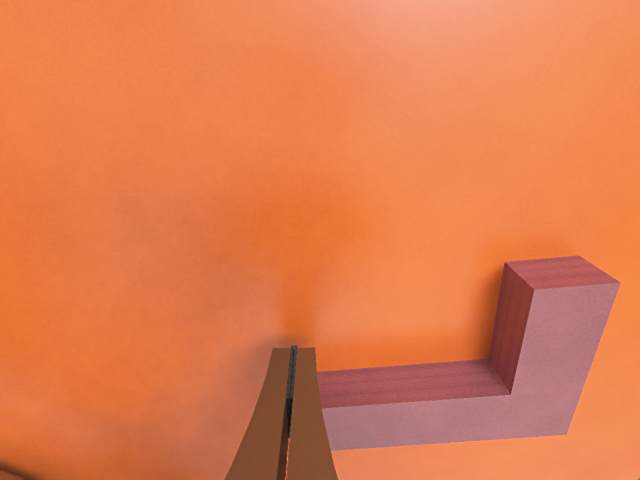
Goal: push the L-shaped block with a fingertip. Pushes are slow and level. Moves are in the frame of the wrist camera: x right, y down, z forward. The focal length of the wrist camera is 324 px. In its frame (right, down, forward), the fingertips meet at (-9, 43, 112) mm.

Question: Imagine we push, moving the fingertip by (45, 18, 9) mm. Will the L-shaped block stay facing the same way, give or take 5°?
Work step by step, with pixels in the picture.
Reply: The push goes from (295, 364) to (416, 403).
In the picture, it goes mostly right.
The center of mass is at (462, 381).
The push's line passes below the center of mass.
Pushing right, below the center of mass, turns it counterclockwise.
Answer: No
